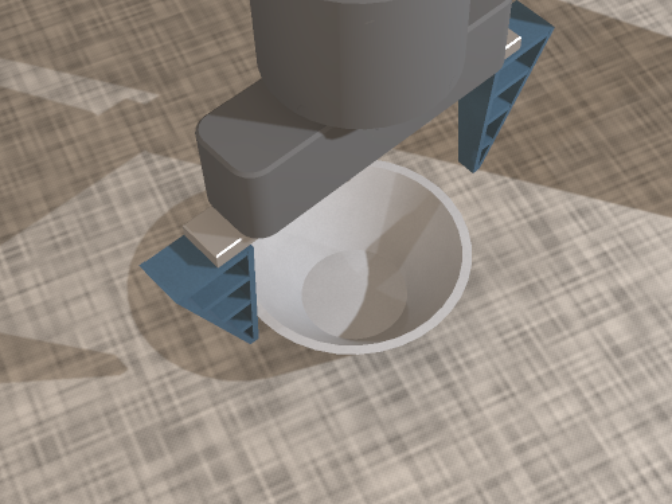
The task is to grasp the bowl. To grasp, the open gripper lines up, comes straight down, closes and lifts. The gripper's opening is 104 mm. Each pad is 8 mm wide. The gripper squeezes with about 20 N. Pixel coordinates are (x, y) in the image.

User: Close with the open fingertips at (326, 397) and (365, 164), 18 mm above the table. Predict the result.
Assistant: It's held firmly, and lifts cleanly.
